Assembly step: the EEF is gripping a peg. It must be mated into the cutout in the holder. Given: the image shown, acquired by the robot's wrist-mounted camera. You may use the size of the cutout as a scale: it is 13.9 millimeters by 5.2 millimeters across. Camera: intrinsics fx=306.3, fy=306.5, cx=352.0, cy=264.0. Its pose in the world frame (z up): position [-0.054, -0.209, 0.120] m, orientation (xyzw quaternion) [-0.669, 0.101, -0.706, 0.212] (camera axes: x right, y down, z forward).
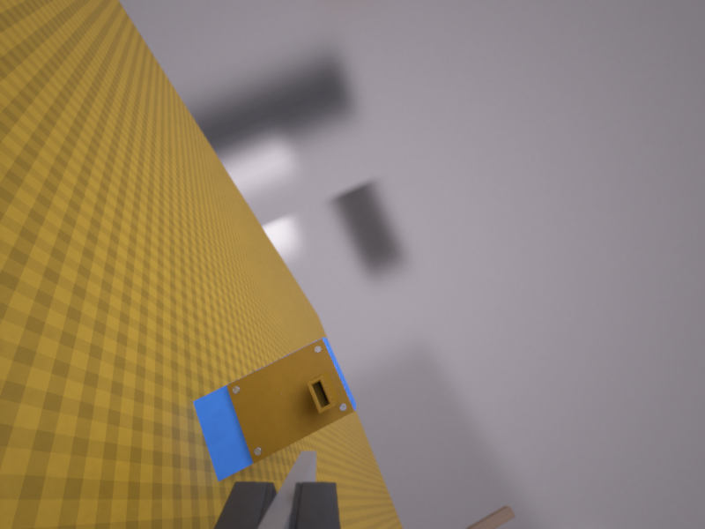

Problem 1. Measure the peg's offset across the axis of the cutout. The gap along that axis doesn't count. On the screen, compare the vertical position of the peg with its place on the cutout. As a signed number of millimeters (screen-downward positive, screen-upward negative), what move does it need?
-13 mm
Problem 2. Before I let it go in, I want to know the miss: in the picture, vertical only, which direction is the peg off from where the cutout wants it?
Down
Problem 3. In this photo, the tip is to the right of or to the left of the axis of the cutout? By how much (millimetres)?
Right, 7 mm
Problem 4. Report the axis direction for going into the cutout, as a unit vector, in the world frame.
[0.99, -0.10, 0.00]
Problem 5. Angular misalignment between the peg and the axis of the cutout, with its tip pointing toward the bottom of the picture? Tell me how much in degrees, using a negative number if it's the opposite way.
0
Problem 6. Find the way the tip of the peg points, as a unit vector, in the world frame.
[0.99, -0.10, 0.00]
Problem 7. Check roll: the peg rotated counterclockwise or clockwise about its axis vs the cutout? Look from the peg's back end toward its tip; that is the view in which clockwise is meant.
Clockwise
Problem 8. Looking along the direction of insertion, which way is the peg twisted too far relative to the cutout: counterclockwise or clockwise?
clockwise
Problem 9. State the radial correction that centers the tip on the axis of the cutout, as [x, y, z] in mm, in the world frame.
[1.5, 14.5, -0.2]
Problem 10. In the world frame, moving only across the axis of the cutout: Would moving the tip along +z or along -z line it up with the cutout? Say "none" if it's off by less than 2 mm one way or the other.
none
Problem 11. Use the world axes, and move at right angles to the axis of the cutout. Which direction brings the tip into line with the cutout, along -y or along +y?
+y
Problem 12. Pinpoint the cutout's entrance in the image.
[320, 394]
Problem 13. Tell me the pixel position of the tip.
[308, 474]
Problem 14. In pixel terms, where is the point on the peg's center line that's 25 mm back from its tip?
[291, 515]
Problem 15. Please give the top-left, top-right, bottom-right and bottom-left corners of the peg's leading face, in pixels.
[303, 452], [315, 452], [314, 496], [301, 496]
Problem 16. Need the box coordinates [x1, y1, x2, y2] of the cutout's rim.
[311, 380, 329, 408]
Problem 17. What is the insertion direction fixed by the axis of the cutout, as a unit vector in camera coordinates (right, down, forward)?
[0.03, 0.26, 0.97]
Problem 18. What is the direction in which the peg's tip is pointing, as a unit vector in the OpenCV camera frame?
[0.03, 0.26, 0.97]
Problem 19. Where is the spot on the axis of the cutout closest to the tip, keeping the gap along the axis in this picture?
[290, 429]
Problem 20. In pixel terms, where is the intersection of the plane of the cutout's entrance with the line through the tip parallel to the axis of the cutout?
[331, 419]
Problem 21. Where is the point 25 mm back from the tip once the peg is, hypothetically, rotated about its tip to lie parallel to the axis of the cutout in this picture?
[291, 515]
